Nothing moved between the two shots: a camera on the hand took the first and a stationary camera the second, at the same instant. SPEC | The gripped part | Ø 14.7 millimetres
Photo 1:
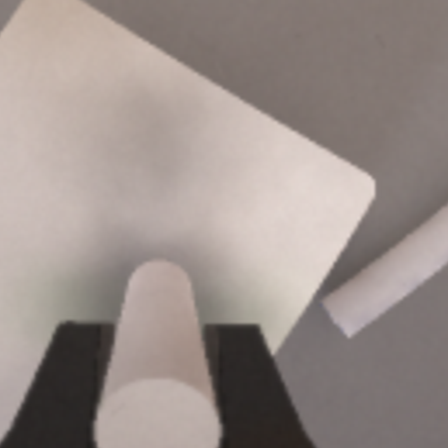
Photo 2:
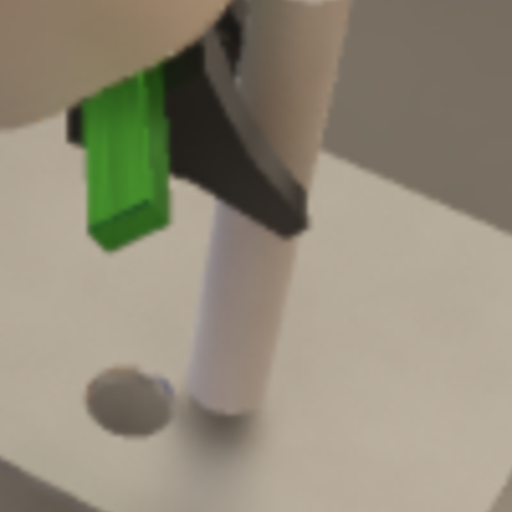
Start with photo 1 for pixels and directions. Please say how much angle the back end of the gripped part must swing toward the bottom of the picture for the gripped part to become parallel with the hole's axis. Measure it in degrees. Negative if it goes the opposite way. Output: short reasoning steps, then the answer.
Tip at [159, 289]
50 mm back along its center line: [158, 341]
If it were straight, that would be at [158, 341]
The difference has a component of 0.0 px toward the top of the picture
At about 5.25 px/mm, that's 0.0 / 5.25 = 0.0 mm
Its back end leans asin(0.0 / 50) = 0° that way
=> 0

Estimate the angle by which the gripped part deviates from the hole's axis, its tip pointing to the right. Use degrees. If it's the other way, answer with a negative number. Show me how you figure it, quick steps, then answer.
Tip at [159, 289]
50 mm back along its center line: [158, 341]
If it were straight, that would be at [158, 341]
The difference has a component of 0.0 px to the left
At about 5.79 px/mm, that's 0.0 / 5.79 = 0.0 mm
Its back end leans asin(0.0 / 50) = 0° that way
=> 0

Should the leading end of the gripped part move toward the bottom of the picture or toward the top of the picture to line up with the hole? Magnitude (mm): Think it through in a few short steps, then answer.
Tip at [159, 289], hole at [163, 349]
Gap along the axis ≈ 5.0 mm
Pushed straight in, it lands at [159, 285]
Its miss has a component of 64.1 px toward the top of the picture
Scale that way ≈ 3.82 px/mm
Offset = 64.1 / 3.82 = 16.8 mm
=> Down, 16.8 mm

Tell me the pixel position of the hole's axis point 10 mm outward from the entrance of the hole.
[163, 360]

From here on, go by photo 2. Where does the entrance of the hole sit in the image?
[130, 401]

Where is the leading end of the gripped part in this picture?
[227, 381]

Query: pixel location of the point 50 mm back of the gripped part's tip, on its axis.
[264, 185]

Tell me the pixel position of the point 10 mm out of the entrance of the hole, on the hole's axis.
[135, 365]

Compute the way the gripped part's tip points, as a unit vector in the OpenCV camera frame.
[-0.03, 0.68, 0.74]

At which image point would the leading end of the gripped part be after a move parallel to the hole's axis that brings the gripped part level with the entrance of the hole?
[223, 399]
